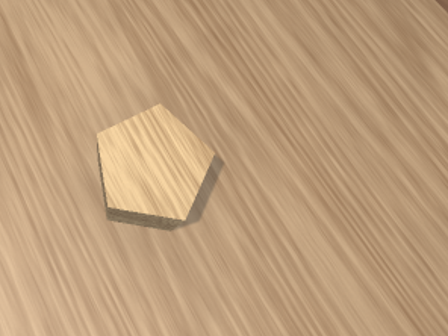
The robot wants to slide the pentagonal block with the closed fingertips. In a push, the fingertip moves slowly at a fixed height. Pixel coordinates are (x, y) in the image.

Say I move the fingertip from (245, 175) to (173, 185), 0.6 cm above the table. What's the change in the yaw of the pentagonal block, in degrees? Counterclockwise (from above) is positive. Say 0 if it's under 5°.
0
